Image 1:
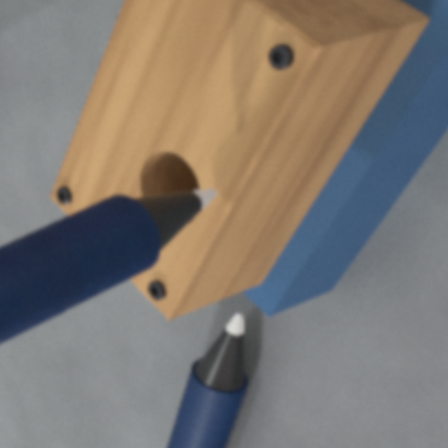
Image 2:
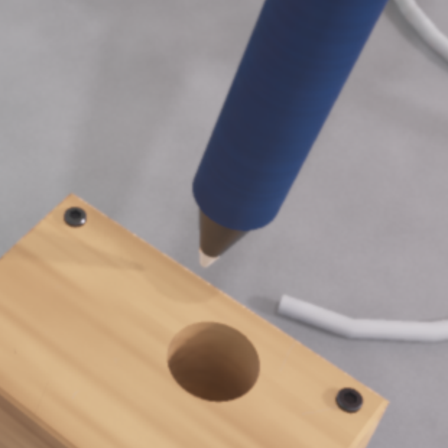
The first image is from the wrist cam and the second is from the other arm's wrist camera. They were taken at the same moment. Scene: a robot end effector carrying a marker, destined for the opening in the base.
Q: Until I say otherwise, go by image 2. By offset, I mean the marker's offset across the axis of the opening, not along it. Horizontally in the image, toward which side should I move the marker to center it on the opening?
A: The right.
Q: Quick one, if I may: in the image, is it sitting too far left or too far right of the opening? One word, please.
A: left
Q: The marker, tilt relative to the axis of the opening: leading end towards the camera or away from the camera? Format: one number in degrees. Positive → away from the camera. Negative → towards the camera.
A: 0.3
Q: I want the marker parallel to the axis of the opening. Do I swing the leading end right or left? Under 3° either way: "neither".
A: Right
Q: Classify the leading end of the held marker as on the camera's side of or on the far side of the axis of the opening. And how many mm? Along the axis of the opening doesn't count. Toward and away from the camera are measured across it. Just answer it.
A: Far side, 17 mm
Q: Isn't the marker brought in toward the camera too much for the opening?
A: No
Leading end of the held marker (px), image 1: (213, 192)
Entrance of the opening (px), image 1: (169, 189)
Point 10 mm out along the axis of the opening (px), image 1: (136, 200)
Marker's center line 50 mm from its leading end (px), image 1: (19, 285)
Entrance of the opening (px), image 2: (213, 360)
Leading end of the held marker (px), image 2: (204, 263)
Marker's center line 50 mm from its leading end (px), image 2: (282, 92)
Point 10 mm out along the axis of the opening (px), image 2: (220, 332)
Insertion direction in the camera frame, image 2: [0.01, 0.65, 0.76]
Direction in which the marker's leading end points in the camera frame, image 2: [-0.10, 0.61, 0.78]
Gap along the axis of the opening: 6 mm
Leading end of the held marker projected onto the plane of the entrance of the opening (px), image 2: (200, 281)
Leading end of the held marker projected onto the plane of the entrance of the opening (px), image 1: (234, 185)
